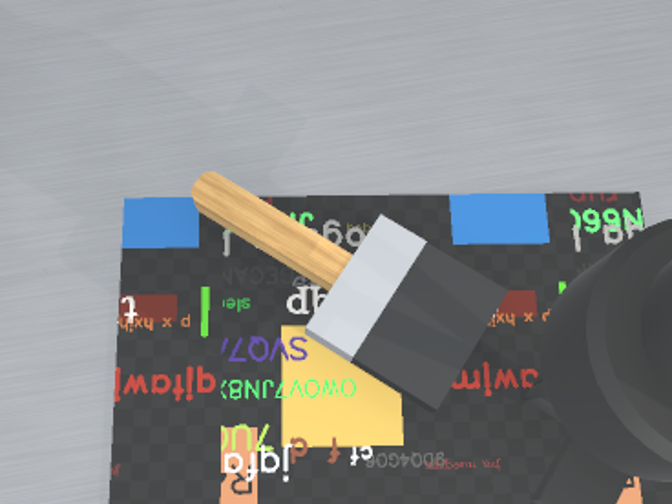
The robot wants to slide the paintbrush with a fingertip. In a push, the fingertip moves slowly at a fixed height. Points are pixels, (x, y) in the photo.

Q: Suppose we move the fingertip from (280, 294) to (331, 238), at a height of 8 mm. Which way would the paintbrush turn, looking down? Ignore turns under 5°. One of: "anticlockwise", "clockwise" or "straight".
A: clockwise
